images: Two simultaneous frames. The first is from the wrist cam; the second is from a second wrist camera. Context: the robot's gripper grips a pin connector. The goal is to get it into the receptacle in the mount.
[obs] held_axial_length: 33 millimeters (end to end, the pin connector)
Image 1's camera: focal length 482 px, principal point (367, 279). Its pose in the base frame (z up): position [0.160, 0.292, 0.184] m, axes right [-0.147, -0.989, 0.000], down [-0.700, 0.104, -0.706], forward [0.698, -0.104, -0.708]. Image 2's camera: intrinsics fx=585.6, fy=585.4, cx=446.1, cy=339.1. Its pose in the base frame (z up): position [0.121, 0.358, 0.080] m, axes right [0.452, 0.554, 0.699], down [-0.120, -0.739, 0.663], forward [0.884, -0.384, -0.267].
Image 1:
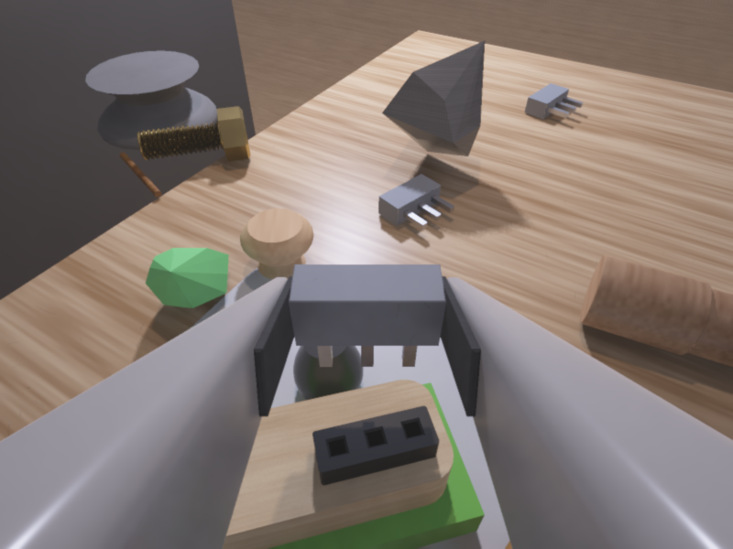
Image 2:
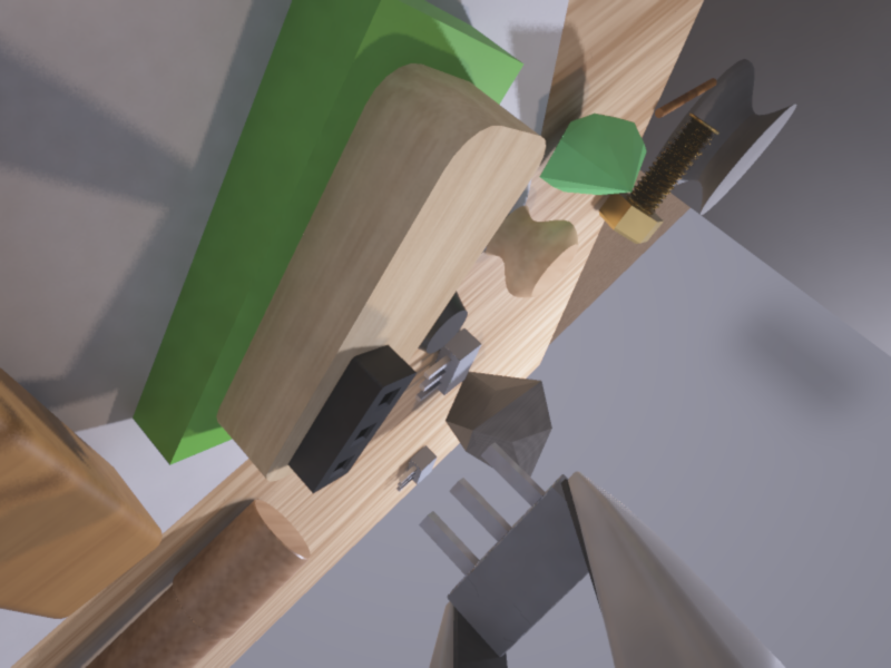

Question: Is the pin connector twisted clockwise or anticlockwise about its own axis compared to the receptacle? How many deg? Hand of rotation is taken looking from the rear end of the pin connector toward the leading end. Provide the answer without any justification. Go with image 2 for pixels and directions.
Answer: clockwise, 14°
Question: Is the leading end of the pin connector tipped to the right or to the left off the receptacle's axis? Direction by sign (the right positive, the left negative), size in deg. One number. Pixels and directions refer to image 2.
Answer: 0
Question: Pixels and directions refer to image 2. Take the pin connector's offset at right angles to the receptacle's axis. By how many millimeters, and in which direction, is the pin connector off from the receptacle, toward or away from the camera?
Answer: 10 mm away from the camera
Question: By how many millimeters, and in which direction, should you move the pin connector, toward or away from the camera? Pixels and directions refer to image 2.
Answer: 10 mm toward the camera
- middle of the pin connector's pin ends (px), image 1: (367, 361)
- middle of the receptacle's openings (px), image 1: (375, 437)
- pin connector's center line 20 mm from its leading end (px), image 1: (367, 317)
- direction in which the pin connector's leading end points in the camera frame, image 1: [0.00, 0.71, 0.71]
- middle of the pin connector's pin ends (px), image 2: (456, 484)
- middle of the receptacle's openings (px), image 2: (363, 434)
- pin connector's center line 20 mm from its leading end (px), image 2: (517, 547)
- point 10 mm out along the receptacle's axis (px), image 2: (392, 465)
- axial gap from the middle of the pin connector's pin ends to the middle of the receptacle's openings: 22 mm
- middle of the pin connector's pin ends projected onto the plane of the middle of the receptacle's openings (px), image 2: (394, 419)
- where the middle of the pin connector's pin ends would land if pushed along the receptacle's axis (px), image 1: (367, 401)
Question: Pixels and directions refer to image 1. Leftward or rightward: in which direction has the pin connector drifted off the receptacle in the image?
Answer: Leftward
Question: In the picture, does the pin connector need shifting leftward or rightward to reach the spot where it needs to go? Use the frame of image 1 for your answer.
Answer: It needs shifting rightward.
